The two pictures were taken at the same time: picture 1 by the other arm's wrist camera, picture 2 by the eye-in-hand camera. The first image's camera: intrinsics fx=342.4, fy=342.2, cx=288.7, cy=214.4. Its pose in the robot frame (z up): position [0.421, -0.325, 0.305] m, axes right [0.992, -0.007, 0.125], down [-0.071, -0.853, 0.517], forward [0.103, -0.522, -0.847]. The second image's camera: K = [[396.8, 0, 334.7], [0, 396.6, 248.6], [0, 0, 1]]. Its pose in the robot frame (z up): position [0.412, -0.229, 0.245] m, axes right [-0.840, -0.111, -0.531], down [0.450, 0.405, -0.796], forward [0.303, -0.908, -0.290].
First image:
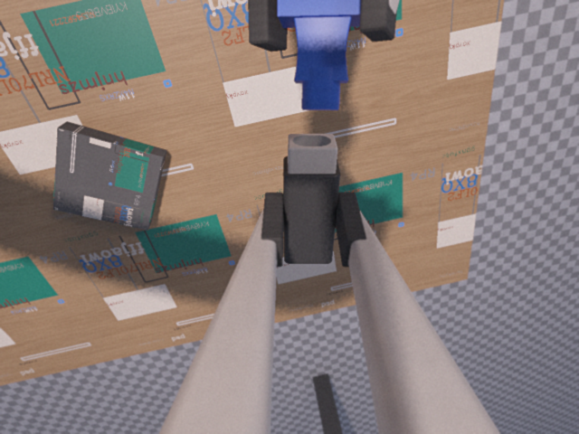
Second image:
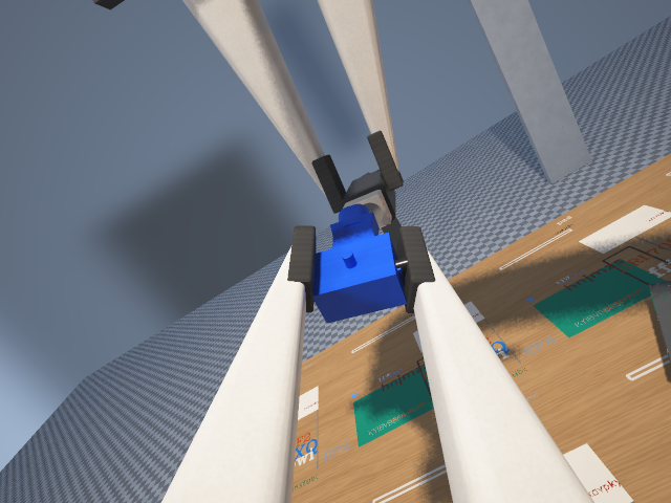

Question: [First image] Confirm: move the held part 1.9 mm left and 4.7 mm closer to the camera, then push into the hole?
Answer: Not yet. That move goes the wrong way. Tilt the held part's rear end 20 degrees closer to the camera, pivoting on its tip. Turn it 6 degrees counterclockwise, as seen from its rear end. Move the held part 1.9 mm left and 4.7 mm farther from the camera. Then push it straight in.

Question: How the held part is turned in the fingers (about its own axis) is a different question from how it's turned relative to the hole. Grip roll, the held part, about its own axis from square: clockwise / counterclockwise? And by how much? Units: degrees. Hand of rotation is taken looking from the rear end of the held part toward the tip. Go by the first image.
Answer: 21 degrees counterclockwise

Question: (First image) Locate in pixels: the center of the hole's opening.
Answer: [311, 140]

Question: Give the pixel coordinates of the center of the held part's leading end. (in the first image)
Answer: [320, 110]

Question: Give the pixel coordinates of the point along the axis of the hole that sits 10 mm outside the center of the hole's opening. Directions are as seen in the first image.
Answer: [313, 106]

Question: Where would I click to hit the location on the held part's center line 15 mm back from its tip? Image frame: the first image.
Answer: [321, 48]

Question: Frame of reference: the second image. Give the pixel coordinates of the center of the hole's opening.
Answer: [366, 216]

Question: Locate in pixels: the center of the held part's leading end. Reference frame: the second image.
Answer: [353, 214]

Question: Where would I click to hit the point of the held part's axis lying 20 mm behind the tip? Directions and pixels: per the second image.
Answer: [356, 254]

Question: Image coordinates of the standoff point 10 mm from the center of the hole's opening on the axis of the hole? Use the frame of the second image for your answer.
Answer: [364, 225]

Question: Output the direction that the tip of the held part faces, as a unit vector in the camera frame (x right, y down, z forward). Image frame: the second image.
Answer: [0.00, -0.63, 0.78]

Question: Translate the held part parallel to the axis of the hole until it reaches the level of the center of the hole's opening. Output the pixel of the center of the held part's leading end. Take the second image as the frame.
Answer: [356, 205]

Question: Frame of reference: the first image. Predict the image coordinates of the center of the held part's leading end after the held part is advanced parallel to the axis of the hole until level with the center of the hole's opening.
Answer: [318, 147]

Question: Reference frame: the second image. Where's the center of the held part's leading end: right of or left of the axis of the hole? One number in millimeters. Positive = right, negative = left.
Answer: -4.3

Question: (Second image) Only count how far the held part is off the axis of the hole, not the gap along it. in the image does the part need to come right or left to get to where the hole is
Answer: right

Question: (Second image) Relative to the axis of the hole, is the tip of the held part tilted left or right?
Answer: left

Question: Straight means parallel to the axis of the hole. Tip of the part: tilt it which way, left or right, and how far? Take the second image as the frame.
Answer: 12° to the right
